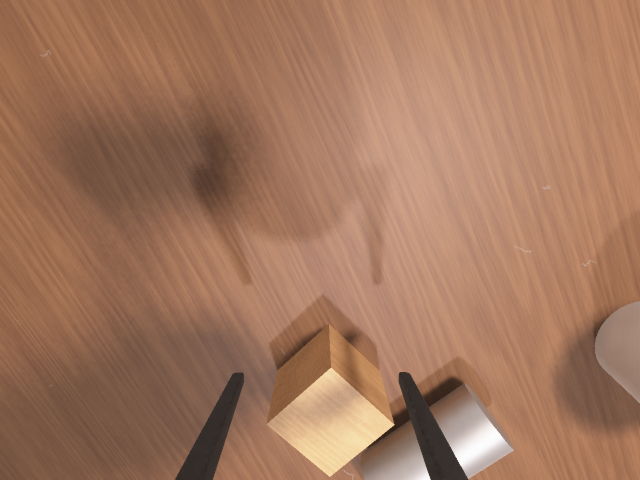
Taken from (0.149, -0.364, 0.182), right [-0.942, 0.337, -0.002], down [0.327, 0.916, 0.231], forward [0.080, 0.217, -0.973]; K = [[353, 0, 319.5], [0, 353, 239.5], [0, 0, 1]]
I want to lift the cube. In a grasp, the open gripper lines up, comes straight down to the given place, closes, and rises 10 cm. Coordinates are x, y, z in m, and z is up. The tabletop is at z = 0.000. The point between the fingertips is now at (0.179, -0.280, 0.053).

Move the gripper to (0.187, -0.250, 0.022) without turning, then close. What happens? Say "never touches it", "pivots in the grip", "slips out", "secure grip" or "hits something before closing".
secure grip

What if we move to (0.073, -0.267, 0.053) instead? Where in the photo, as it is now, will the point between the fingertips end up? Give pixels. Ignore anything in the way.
(582, 324)

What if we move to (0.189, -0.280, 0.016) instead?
(303, 339)

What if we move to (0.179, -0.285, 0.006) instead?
(317, 316)
